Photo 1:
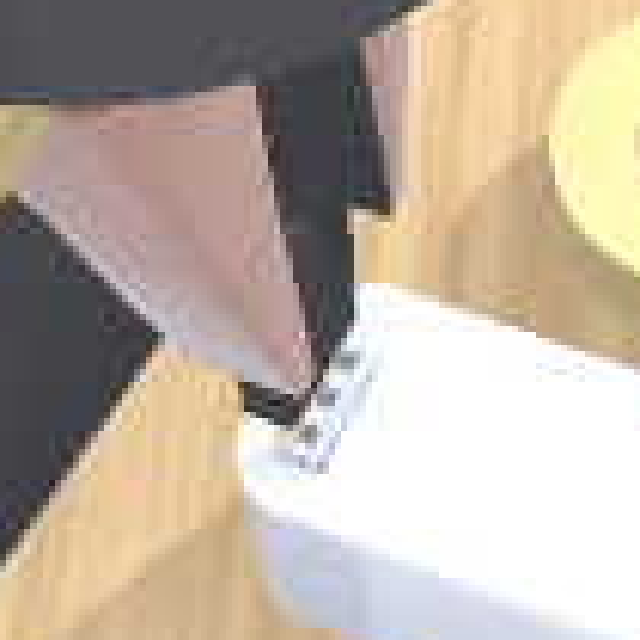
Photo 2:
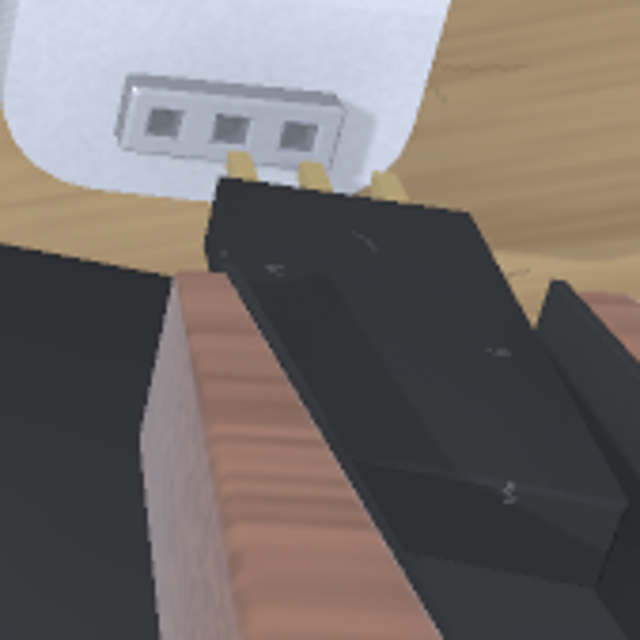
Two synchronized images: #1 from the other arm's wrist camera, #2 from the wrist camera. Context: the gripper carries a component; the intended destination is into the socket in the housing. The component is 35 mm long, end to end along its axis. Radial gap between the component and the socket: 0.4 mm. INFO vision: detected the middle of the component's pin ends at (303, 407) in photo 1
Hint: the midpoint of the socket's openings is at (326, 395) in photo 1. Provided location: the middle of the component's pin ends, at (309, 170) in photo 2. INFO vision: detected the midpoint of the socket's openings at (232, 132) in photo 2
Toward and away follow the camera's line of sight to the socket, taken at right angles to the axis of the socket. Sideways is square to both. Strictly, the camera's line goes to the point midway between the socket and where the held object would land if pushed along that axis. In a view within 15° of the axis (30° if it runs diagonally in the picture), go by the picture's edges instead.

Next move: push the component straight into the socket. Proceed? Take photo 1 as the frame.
No. Tilt the component's rear end 3.5° to the left and 5.1° toward the viewer, pivoting on its leading end. Move the component 2.7 mm to the right and 3.6 mm away from the viewer. Then guide it straight in.
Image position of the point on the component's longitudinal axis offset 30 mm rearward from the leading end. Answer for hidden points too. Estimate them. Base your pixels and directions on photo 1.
(288, 230)
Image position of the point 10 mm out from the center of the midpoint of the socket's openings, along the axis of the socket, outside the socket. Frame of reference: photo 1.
(317, 348)
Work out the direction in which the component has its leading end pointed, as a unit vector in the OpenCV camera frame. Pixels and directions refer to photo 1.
[-0.02, 0.62, 0.78]
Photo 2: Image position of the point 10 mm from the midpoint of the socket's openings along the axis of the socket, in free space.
(271, 206)
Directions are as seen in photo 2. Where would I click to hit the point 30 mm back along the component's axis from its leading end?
(421, 456)
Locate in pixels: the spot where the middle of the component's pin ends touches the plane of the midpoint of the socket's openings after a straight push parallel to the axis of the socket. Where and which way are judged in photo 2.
(291, 140)
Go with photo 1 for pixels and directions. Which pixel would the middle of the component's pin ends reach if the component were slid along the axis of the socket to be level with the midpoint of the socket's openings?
(307, 427)
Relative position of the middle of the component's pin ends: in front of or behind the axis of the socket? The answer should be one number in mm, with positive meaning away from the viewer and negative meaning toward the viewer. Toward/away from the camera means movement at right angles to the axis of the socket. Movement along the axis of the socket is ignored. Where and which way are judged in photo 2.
2.7
